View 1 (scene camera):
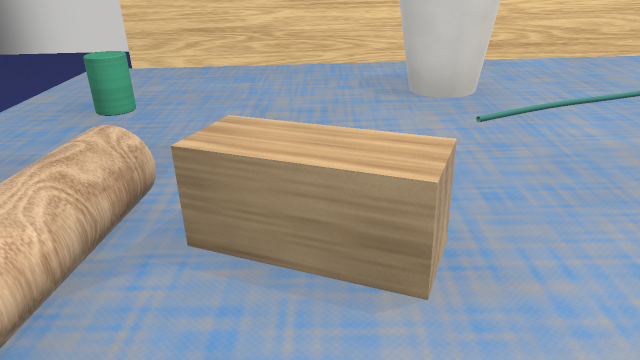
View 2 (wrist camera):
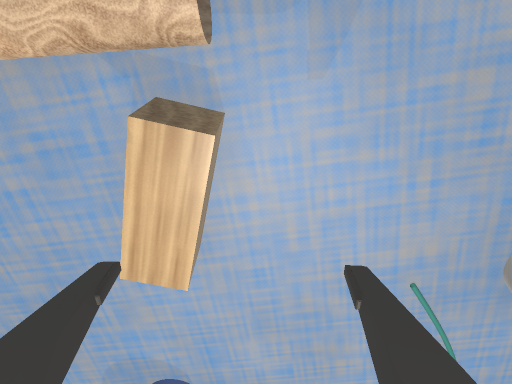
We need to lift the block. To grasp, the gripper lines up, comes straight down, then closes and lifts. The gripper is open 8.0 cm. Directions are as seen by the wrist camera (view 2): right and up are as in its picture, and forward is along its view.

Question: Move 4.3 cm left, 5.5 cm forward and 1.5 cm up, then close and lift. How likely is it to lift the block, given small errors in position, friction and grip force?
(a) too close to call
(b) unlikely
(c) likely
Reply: a

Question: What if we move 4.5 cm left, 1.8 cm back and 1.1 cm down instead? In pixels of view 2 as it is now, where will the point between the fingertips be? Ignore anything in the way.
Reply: (79, 315)

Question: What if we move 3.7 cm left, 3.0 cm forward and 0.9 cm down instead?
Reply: (154, 272)

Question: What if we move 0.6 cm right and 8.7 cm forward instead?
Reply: (251, 235)

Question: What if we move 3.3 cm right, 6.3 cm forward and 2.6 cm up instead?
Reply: (300, 193)
